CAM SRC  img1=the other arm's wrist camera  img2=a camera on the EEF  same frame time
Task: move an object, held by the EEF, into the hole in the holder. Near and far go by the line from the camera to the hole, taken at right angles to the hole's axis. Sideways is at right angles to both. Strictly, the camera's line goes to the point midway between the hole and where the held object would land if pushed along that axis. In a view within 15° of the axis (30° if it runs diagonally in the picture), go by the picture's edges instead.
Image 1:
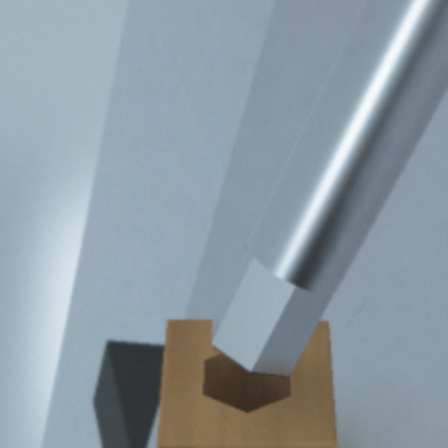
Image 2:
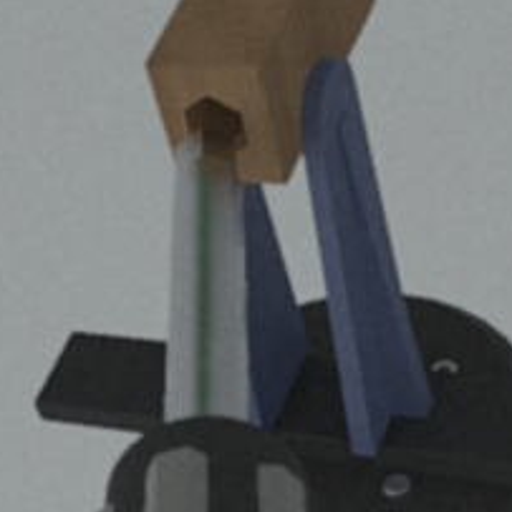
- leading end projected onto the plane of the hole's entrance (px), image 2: [218, 136]
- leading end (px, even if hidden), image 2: [207, 158]
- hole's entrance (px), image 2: [216, 127]
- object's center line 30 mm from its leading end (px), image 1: [400, 58]
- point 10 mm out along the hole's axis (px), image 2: [190, 178]
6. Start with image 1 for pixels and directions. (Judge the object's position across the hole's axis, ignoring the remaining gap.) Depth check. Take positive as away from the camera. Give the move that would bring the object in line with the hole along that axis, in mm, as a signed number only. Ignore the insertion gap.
+1.4
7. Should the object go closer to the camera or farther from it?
Farther
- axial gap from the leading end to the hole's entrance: 4.4 mm
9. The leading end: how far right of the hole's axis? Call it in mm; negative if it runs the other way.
0.0
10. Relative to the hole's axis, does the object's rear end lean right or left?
right
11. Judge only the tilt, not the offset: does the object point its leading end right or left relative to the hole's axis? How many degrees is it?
left, 25°
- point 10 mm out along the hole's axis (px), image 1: [248, 298]
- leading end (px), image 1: [247, 353]
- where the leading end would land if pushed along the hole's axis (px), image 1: [247, 387]
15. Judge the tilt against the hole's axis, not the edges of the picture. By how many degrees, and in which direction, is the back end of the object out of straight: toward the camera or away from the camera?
14°, away from the camera
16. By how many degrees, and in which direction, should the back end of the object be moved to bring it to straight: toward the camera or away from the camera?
14°, toward the camera
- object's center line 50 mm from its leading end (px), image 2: [207, 346]
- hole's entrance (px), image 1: [247, 377]
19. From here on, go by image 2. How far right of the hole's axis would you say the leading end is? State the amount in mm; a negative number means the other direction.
0.9
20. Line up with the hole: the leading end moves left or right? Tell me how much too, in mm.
left, 0.9 mm
